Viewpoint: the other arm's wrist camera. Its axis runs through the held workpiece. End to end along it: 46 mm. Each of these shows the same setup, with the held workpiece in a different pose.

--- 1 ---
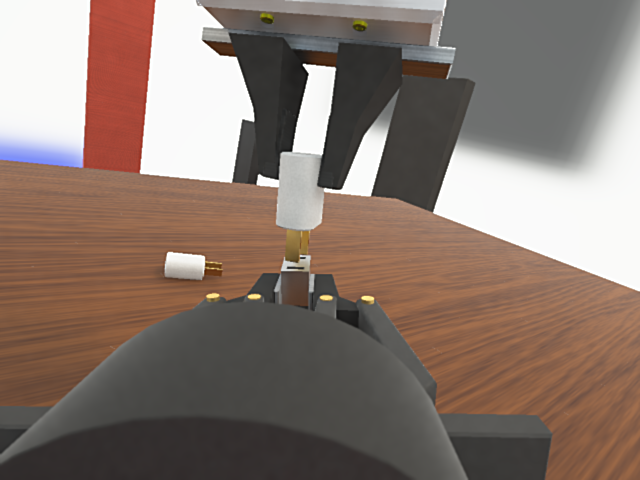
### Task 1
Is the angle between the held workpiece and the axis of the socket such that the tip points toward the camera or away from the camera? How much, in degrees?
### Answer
Toward, 2 degrees
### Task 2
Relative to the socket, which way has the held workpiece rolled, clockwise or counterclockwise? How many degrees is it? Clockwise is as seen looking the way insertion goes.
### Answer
Clockwise, 14 degrees
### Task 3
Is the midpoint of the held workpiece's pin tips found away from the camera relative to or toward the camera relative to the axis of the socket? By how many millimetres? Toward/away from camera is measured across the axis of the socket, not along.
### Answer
Away, 0.2 mm
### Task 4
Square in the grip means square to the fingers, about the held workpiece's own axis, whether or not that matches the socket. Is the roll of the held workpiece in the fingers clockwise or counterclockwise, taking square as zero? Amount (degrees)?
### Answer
0 degrees

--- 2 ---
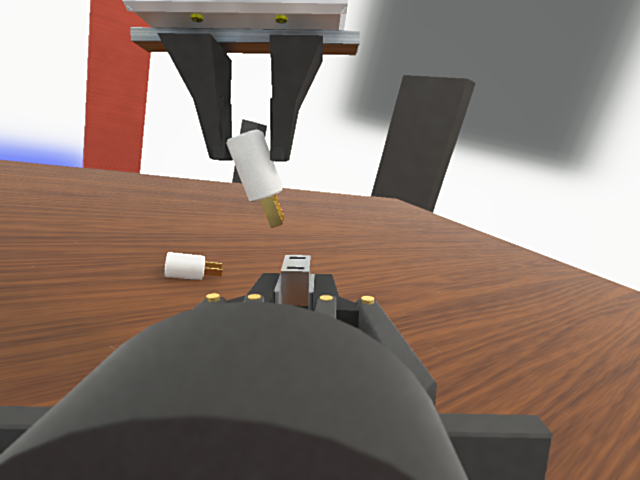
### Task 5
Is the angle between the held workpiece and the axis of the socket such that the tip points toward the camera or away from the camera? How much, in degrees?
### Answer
Toward, 6 degrees
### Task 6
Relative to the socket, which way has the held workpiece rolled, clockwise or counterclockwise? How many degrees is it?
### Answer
Counterclockwise, 2 degrees
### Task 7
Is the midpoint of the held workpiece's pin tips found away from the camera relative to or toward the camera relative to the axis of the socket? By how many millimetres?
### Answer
Away, 27.1 mm
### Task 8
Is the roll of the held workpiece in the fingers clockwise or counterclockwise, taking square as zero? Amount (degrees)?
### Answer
Counterclockwise, 2 degrees

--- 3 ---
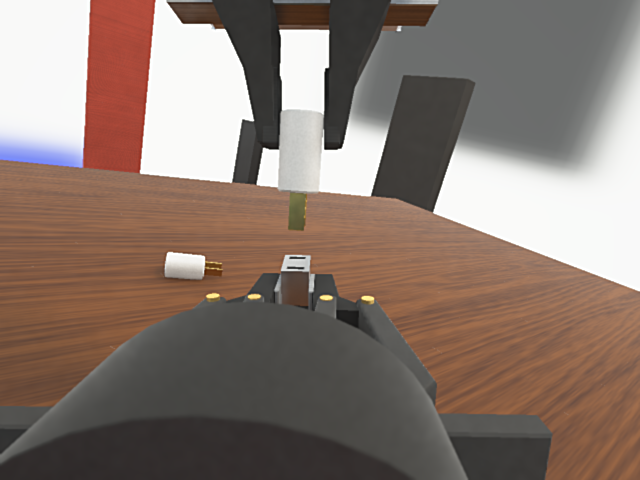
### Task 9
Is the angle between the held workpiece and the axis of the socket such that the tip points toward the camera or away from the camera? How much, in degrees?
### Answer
Toward, 8 degrees
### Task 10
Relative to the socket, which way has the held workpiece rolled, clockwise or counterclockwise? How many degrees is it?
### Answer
0 degrees
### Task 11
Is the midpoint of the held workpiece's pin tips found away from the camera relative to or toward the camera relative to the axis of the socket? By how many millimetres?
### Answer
Toward, 6.8 mm
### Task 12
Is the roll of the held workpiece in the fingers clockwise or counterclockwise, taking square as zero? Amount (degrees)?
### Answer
0 degrees

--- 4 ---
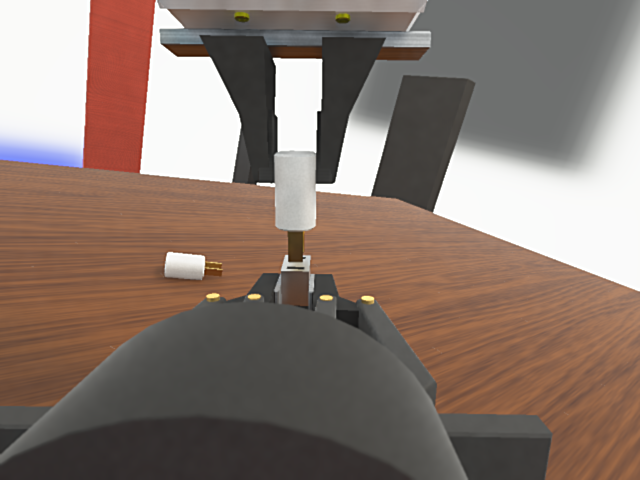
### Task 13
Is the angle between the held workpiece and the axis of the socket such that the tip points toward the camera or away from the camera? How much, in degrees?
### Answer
0 degrees
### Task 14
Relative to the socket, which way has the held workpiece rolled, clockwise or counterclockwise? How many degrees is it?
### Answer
0 degrees
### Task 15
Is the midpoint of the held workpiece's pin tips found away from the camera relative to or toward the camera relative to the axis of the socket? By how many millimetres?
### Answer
0.0 mm
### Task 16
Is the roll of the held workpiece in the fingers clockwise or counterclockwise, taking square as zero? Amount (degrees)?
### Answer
0 degrees
